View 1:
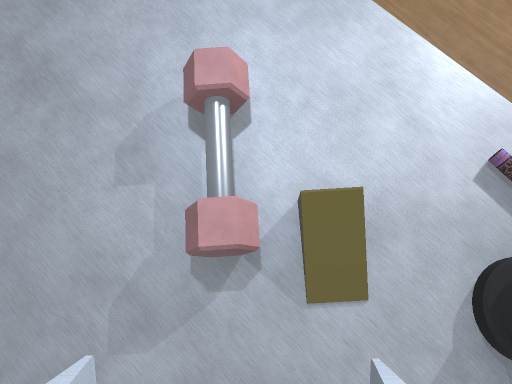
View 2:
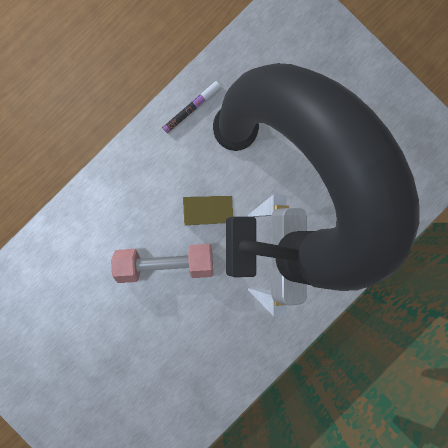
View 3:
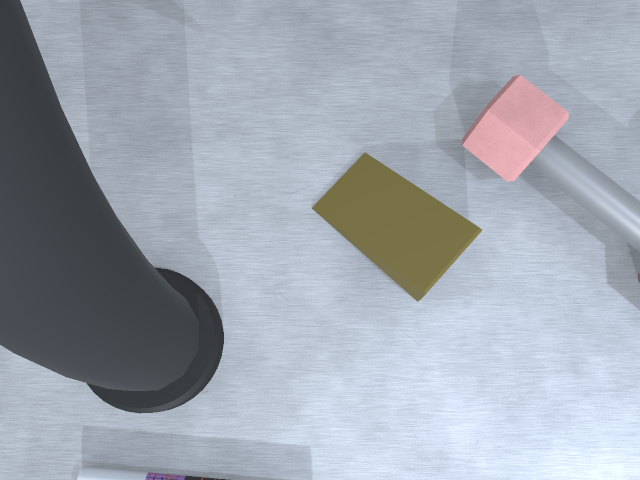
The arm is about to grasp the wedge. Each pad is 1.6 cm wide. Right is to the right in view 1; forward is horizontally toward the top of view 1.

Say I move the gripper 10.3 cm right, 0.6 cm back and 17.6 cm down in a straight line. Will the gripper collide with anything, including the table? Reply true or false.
false
